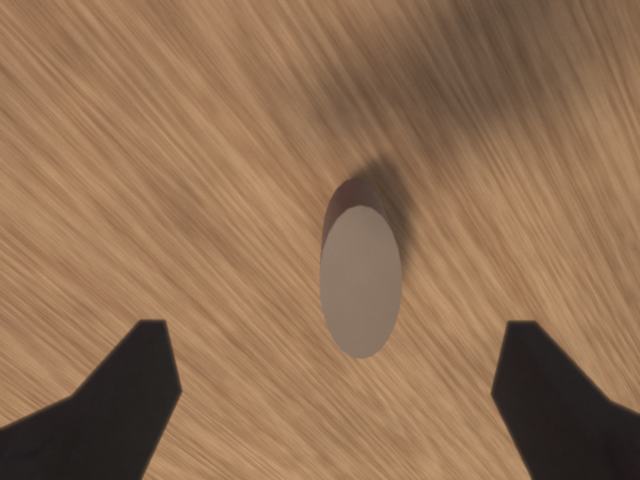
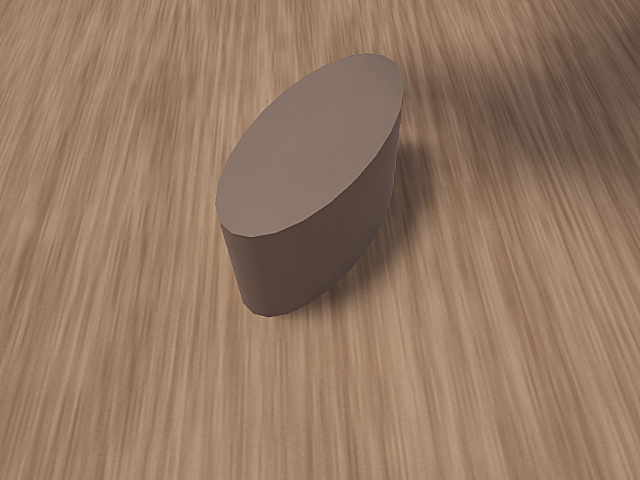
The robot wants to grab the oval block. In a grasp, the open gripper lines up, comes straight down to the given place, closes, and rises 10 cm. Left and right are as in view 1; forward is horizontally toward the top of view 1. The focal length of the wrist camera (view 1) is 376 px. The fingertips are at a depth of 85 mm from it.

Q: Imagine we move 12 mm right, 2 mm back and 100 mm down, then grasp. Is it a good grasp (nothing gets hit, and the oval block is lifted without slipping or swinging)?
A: Yes

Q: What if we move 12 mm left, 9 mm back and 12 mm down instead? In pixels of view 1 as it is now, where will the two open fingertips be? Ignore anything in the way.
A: (152, 349) and (425, 350)

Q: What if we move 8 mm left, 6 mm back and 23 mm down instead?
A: (181, 316) and (435, 317)

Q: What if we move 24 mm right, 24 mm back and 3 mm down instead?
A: (284, 420) and (569, 424)

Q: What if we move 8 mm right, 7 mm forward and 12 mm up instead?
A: (187, 374) and (574, 377)

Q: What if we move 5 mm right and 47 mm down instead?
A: (241, 261) and (456, 261)
